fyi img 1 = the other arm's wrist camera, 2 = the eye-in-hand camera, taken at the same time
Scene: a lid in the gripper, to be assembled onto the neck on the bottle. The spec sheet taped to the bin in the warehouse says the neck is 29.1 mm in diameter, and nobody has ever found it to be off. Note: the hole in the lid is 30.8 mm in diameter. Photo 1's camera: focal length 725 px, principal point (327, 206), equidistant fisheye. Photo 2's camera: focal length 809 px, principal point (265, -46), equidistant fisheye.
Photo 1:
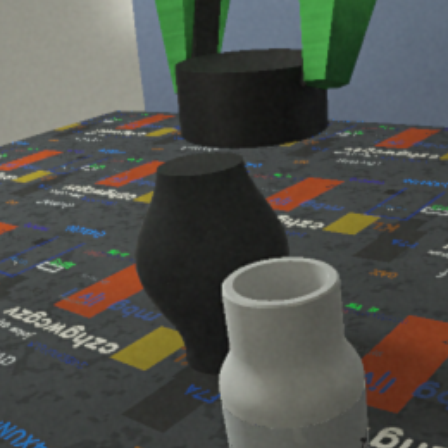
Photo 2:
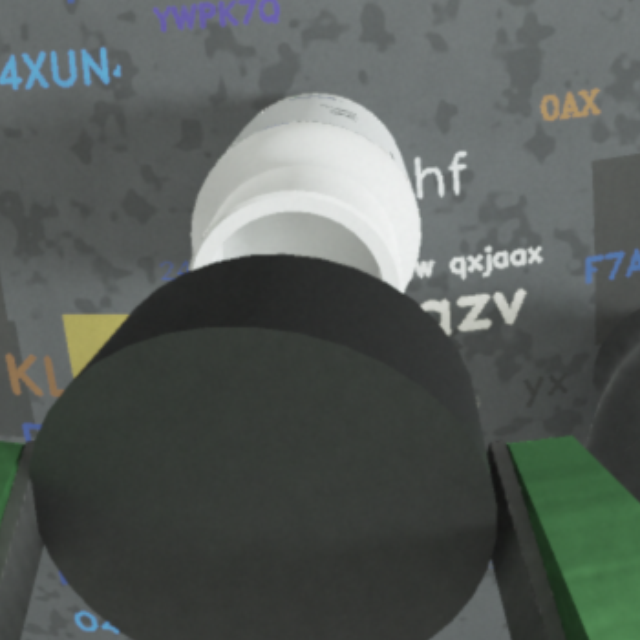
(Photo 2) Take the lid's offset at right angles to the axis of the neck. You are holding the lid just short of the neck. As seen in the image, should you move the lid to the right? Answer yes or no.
No
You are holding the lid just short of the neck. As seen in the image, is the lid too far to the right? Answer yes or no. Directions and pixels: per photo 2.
Yes
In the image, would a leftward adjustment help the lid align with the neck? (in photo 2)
Yes
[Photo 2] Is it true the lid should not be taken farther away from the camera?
No
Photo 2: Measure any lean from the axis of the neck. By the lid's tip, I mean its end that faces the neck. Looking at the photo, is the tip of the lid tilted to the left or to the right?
To the right.
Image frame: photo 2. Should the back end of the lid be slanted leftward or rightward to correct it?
It should be slanted rightward.
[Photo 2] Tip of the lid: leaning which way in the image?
Right
